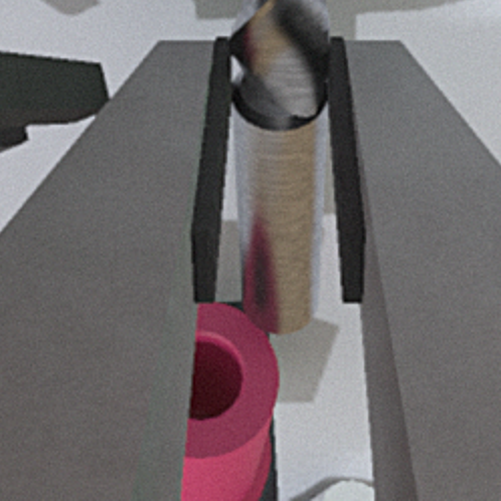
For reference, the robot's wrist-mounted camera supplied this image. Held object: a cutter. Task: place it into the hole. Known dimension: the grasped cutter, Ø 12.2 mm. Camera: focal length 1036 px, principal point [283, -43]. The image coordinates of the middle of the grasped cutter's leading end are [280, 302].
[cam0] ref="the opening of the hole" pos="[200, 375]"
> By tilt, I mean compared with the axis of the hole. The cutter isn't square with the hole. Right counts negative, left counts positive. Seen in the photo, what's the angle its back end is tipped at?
7°

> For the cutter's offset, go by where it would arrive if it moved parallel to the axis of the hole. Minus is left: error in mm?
9.9 mm

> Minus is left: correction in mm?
-9.9 mm

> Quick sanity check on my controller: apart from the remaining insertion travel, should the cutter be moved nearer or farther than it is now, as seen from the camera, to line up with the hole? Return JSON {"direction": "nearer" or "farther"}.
{"direction": "nearer"}

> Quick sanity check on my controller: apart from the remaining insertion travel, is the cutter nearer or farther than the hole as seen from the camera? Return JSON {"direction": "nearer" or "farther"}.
{"direction": "farther"}
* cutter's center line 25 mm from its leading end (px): [280, 214]
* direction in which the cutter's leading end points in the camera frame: [0.00, 0.73, 0.69]
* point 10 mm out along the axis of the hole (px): [205, 346]
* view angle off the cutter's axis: 28 degrees
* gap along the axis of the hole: 2.5 mm
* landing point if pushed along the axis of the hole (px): [278, 309]
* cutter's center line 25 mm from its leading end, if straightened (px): [300, 220]
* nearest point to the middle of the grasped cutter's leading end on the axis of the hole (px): [201, 368]
